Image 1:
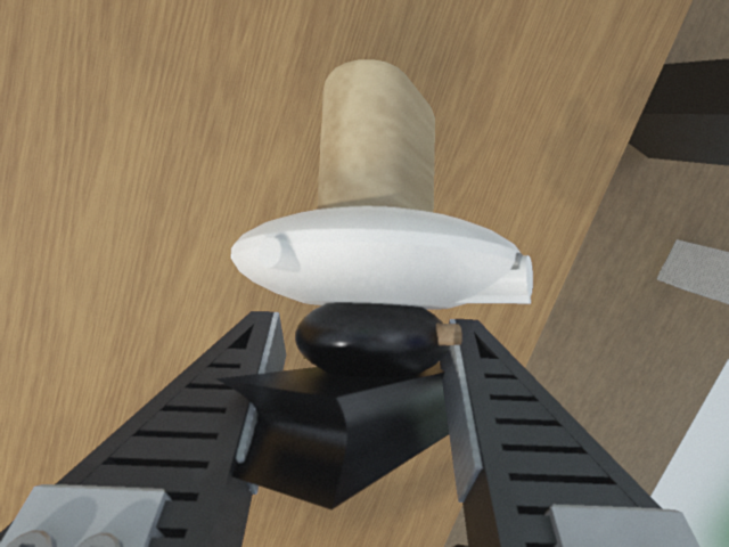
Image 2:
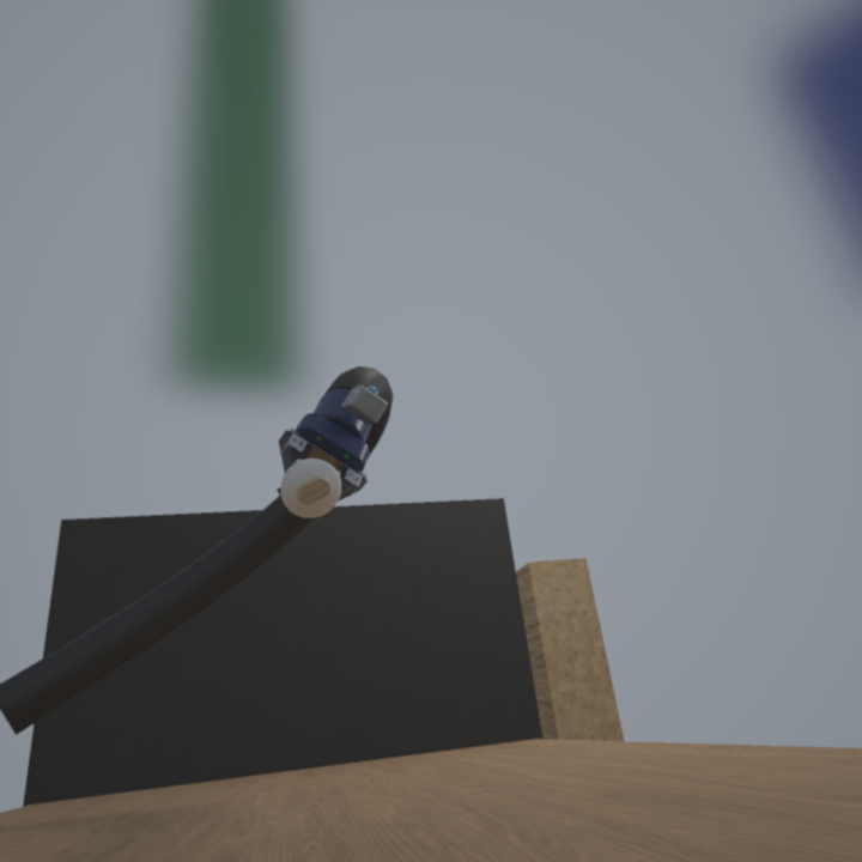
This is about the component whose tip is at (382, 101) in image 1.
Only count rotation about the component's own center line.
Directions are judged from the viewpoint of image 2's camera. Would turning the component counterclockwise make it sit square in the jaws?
yes
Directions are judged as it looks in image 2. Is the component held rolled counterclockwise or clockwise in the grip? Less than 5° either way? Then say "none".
clockwise
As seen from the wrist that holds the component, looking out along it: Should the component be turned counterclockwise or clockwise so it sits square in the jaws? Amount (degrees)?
31° clockwise
